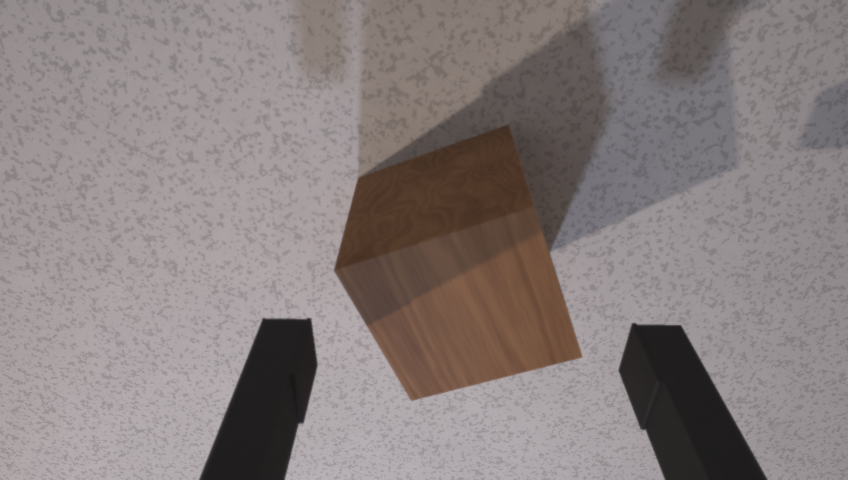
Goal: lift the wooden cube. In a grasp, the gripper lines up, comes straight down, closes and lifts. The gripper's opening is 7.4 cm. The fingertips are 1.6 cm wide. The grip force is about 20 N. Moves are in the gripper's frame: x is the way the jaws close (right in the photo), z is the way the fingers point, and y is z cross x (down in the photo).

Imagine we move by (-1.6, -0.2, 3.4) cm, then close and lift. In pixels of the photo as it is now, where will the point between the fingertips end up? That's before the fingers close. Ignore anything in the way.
(408, 256)

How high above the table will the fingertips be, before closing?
1.8 cm

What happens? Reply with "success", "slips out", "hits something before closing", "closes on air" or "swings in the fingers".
hits something before closing

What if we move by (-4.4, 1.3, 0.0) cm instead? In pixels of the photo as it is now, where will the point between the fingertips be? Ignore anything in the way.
(293, 378)

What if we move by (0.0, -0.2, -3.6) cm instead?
(480, 477)

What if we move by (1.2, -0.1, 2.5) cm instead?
(508, 280)

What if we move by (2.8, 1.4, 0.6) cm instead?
(571, 368)

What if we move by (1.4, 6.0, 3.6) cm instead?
(494, 397)

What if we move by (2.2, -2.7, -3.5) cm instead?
(629, 379)
